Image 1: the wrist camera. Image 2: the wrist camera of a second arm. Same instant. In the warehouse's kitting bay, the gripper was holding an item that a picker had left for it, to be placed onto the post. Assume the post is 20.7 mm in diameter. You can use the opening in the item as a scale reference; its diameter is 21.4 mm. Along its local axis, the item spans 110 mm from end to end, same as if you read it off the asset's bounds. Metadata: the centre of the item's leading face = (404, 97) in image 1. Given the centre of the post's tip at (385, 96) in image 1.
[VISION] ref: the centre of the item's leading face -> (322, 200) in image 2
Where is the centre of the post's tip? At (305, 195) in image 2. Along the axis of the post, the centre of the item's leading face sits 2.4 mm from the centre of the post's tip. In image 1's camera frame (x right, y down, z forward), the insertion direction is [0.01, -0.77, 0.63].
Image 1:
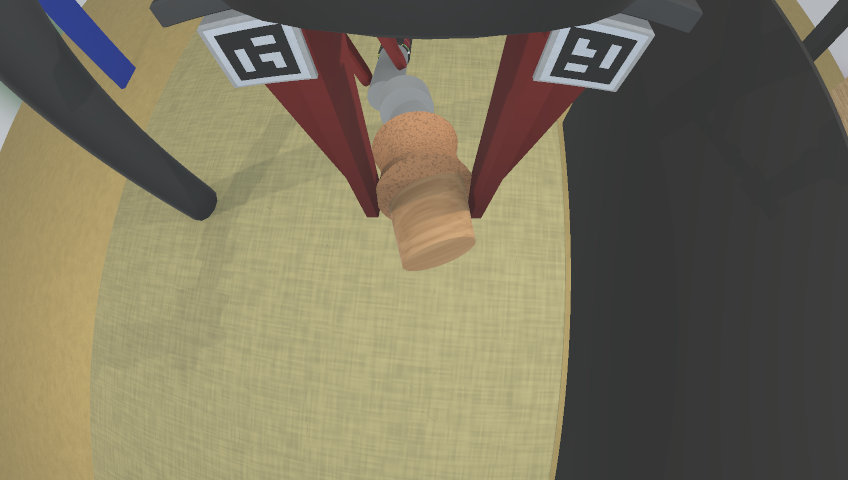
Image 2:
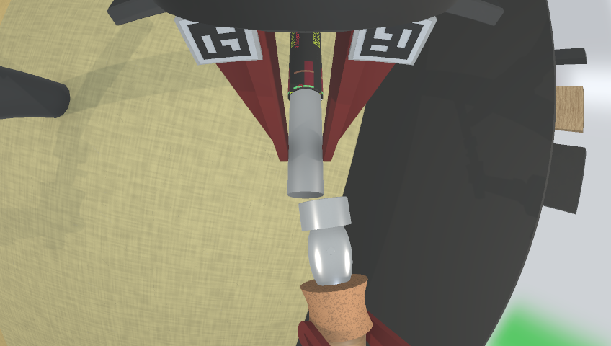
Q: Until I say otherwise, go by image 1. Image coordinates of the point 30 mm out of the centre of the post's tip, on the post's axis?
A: (379, 124)
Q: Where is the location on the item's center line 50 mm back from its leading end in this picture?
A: (415, 149)
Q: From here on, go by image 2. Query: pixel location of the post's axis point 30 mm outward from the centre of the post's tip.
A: (305, 248)
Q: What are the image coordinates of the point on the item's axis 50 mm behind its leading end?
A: (334, 283)
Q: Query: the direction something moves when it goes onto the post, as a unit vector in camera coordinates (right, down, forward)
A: [0.00, -0.96, 0.28]
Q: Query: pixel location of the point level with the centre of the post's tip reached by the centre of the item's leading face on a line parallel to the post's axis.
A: (322, 196)
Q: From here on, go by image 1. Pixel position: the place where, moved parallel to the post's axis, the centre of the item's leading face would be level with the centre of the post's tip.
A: (404, 95)
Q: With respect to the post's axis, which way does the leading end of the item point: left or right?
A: Left
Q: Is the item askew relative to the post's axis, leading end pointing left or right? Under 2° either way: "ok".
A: Left
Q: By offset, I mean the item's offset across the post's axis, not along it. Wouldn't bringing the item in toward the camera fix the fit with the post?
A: No
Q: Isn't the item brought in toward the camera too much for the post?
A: Yes
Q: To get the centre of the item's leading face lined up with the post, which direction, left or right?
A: Left
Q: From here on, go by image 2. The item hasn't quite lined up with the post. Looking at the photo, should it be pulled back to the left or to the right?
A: It should be pulled back to the left.
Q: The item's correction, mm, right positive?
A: -10.0 mm
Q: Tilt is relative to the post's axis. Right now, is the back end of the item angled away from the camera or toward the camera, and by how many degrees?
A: Away from the camera, 5 degrees
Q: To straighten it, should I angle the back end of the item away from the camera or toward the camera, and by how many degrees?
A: Toward the camera, 5 degrees
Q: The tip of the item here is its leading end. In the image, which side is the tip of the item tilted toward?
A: Left
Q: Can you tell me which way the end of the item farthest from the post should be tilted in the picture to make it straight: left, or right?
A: Left
